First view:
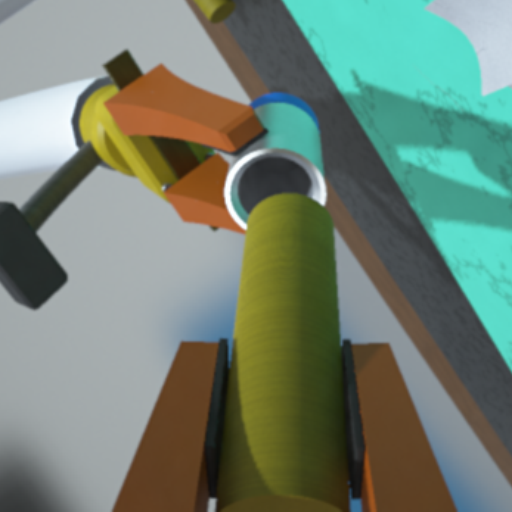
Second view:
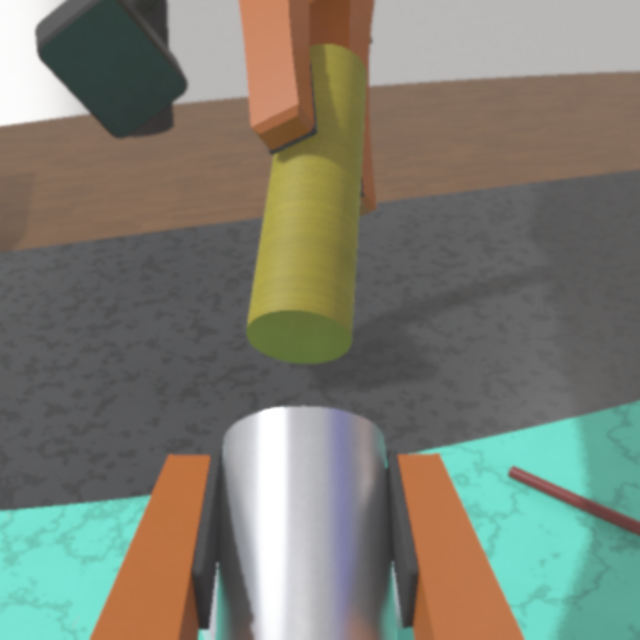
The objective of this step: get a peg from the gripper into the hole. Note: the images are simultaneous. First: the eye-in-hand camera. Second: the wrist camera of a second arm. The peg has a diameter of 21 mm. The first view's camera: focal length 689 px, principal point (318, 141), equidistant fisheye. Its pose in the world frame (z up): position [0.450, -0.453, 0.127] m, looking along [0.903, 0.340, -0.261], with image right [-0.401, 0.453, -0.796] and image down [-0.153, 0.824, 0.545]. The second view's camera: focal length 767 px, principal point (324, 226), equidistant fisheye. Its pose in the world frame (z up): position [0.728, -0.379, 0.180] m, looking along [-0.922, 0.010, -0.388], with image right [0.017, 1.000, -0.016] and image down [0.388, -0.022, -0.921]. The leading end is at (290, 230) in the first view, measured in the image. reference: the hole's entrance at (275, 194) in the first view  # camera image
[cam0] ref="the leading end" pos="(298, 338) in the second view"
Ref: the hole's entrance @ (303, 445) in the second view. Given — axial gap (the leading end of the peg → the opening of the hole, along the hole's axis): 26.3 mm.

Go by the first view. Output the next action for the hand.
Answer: Tilt the peg's rear end 7° to the near side, pivoting on its leading end. Move the peg 4.0 mm left and 3.4 mm to the far side. Then guide it straight in.
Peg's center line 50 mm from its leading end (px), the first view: (285, 387)
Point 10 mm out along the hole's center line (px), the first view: (274, 211)
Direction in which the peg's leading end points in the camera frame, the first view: [-0.02, -0.47, 0.88]
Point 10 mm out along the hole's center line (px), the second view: (303, 396)
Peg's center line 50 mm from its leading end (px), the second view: (318, 156)
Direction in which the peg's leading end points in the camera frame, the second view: [-0.07, 0.78, -0.62]
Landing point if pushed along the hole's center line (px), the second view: (299, 458)
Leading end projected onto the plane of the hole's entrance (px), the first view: (290, 183)
